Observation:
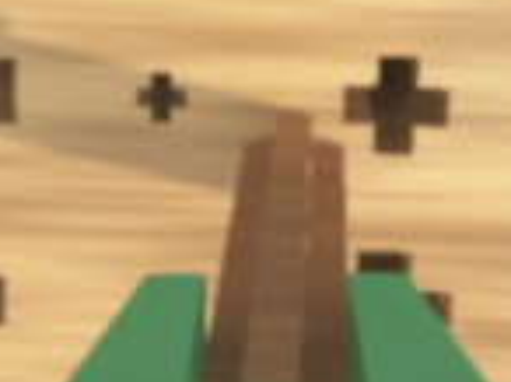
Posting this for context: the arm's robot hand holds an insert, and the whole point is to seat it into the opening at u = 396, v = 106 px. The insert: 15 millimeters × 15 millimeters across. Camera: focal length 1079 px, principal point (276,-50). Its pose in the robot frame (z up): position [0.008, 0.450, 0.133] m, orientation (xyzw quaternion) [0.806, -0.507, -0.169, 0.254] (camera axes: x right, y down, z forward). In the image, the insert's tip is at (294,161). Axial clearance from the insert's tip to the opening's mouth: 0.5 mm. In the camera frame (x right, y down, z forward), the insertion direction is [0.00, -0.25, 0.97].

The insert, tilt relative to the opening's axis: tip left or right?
right
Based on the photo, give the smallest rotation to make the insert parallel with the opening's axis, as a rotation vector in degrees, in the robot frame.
[3, 1, -1]
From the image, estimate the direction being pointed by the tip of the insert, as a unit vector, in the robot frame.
[-0.31, -0.19, -0.93]
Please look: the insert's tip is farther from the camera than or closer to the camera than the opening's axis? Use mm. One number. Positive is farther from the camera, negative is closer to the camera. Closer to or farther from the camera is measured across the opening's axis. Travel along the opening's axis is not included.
6.2
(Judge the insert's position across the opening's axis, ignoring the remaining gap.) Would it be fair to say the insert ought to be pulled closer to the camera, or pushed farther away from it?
pulled
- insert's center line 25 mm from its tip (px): (287,246)
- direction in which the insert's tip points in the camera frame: [0.05, -0.25, 0.97]
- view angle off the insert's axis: 25.4°
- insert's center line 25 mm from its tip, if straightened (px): (297,246)
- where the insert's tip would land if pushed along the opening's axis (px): (294,159)
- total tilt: 3.0°
